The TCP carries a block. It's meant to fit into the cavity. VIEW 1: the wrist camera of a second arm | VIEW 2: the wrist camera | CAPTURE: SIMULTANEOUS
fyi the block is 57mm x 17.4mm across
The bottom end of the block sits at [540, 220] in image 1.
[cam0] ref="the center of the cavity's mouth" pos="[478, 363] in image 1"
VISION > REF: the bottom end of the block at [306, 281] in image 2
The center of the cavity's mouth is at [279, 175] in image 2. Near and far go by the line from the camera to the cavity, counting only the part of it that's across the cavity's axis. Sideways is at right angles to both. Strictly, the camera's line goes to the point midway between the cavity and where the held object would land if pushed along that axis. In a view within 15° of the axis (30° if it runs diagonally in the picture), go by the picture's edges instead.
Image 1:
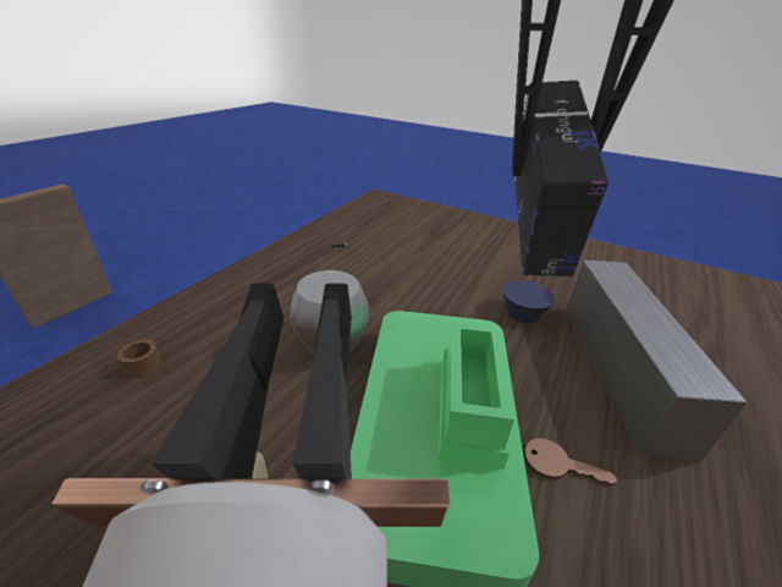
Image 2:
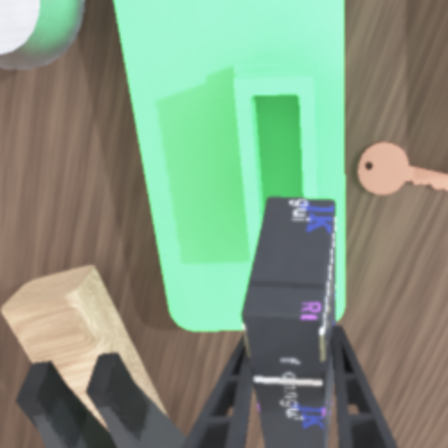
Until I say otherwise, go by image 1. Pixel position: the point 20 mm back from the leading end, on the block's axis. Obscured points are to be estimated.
[550, 178]
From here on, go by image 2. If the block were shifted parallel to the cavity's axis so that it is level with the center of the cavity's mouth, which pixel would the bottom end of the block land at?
[306, 197]
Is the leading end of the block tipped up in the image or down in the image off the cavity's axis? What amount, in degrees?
20° up
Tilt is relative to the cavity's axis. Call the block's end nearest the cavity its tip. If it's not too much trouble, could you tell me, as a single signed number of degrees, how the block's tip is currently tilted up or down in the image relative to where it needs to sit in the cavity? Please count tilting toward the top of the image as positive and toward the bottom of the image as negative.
+20°
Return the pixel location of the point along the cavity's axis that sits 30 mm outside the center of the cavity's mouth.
[276, 196]
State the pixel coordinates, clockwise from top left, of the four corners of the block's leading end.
[269, 196], [333, 199], [334, 347], [285, 344]
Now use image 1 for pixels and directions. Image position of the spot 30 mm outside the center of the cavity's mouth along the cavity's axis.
[488, 319]
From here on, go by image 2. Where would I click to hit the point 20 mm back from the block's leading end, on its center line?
[298, 333]
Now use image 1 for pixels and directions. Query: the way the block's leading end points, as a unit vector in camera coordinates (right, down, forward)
[0.12, 0.60, 0.79]
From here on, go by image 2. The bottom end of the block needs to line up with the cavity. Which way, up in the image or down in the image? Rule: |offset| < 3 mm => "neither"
up
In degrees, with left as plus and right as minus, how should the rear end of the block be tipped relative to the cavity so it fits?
-6°
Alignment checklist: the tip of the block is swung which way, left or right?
right
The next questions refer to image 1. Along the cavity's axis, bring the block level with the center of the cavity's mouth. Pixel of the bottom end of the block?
[499, 378]
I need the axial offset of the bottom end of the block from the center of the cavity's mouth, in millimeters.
87
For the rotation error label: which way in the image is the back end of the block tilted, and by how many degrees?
Left, 2°
